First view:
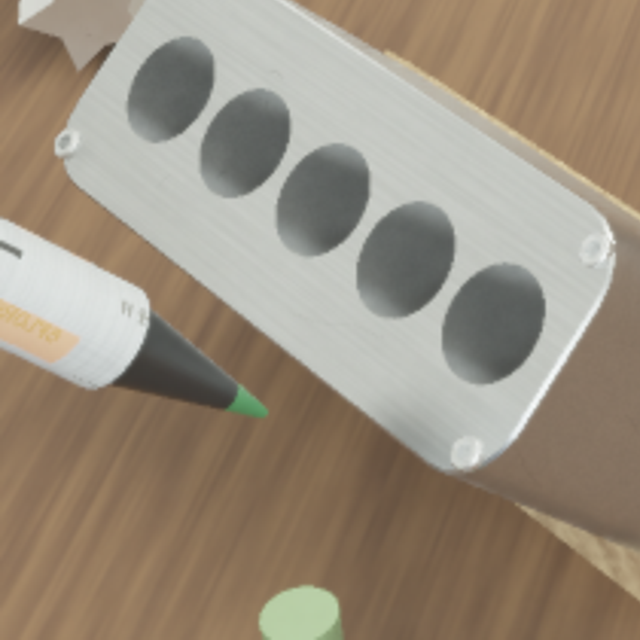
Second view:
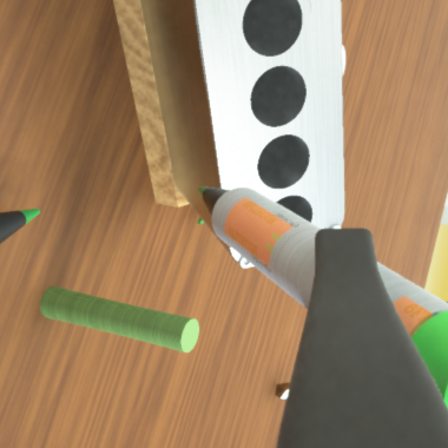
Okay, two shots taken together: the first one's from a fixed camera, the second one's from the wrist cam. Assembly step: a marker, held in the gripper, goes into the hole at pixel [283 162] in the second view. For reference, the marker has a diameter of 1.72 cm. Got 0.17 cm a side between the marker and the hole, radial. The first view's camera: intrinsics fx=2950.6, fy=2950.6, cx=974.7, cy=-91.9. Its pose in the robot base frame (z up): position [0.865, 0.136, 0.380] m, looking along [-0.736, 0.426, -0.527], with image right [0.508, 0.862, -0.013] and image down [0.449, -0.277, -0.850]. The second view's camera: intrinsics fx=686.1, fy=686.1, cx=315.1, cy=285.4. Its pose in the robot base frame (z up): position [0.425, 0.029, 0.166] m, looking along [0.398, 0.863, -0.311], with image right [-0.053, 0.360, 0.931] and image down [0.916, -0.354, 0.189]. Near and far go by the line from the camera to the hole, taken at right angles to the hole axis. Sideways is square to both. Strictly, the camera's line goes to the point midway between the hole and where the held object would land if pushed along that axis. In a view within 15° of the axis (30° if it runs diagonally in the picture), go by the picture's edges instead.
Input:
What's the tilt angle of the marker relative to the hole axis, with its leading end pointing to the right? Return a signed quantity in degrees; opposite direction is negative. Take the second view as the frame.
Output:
-7

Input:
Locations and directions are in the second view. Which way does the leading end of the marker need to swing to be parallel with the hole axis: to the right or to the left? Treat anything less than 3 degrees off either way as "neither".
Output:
Right
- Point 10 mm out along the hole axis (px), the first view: (367, 241)
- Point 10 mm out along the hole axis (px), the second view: (297, 173)
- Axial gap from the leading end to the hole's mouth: 6.0 mm
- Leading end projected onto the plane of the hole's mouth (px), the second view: (194, 181)
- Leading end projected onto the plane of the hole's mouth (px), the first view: (288, 423)
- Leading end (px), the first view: (264, 413)
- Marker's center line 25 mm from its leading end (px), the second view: (230, 209)

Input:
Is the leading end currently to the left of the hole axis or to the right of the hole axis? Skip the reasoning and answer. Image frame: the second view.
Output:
Left

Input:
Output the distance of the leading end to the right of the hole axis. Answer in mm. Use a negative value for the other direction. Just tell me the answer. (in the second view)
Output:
-26.0
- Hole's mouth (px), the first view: (405, 259)

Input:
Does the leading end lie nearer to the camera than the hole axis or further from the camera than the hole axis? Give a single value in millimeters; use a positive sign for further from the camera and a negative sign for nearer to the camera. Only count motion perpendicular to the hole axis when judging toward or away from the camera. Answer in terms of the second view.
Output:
-20.1

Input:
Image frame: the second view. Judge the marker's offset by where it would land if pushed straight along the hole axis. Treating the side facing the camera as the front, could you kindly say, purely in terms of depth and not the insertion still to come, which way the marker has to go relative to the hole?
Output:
Toward the back

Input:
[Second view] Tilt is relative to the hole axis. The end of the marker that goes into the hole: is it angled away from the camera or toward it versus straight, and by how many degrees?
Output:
Away from the camera, 9°

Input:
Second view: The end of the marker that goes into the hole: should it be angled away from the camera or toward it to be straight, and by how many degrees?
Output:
Toward the camera, 9°
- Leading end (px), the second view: (200, 189)
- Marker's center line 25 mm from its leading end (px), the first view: (147, 355)
